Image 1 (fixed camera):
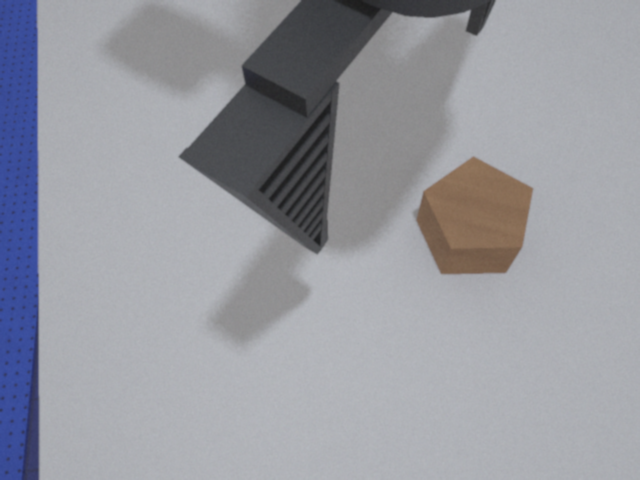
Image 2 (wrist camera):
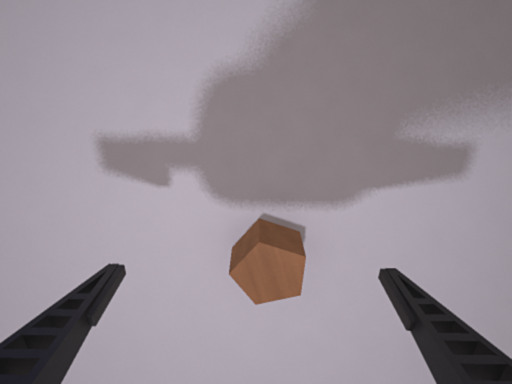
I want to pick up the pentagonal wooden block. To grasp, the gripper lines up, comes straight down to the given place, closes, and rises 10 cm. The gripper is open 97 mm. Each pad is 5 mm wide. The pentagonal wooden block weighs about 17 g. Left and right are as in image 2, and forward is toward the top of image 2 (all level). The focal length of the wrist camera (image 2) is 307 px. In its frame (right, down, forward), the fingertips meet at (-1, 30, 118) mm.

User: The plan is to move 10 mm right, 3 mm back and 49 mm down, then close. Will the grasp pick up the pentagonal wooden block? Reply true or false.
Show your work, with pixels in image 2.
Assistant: Open fingertips: (181, 214) and (363, 217)
Their height above the table: 11 mm
Way in: clear.
Between the pads: nothing. They close 6 mm to the side of it.
Answer: false

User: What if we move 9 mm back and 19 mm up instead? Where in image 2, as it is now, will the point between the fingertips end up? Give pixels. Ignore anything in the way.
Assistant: (252, 328)

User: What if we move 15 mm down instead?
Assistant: (252, 247)

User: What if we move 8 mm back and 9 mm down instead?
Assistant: (252, 272)

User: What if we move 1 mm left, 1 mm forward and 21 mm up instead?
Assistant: (247, 311)

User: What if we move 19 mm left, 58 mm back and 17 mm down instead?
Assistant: (216, 338)

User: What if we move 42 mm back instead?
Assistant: (253, 347)

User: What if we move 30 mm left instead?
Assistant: (173, 270)

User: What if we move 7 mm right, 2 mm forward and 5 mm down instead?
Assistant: (270, 258)
